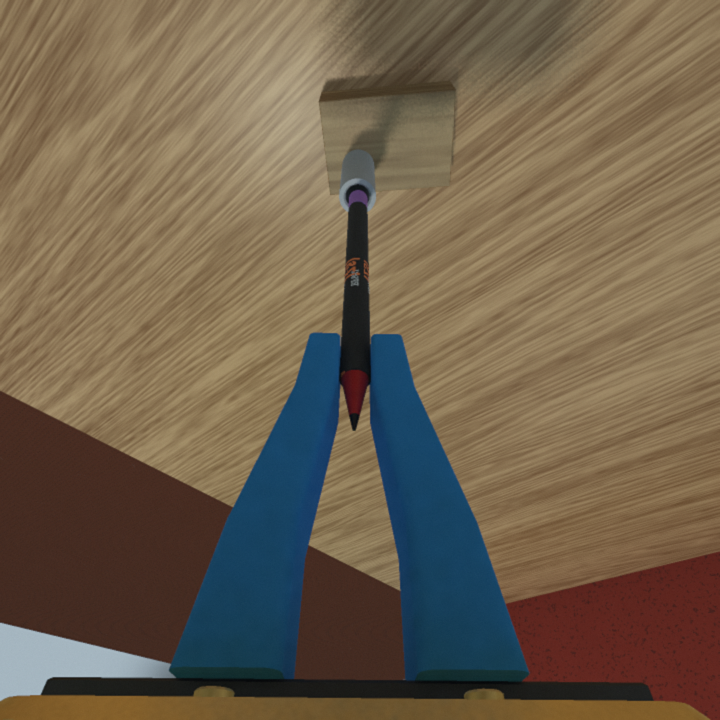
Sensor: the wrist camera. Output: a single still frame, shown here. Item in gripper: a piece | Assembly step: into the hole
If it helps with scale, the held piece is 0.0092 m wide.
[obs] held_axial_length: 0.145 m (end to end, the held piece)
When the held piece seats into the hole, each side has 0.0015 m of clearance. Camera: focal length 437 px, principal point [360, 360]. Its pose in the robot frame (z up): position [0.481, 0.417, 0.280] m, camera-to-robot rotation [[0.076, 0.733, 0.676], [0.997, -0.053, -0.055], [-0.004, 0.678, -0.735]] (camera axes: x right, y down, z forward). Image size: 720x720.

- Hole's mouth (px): [357, 197]
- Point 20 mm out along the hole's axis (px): [357, 214]
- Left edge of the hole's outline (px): [345, 196]
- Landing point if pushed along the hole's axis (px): [358, 198]
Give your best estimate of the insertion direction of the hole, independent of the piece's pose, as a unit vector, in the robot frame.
[0.00, 0.00, -1.00]
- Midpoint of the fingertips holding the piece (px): [355, 356]
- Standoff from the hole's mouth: 0 mm
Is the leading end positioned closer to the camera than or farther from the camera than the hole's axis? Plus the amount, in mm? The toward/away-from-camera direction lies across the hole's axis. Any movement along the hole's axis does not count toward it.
Farther, 1 mm
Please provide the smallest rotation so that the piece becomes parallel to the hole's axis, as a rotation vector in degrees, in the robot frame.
[0, 0, 0]
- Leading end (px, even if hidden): [358, 198]
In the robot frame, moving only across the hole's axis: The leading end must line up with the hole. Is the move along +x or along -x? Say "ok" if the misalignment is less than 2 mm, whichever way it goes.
ok
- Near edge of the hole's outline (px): [357, 184]
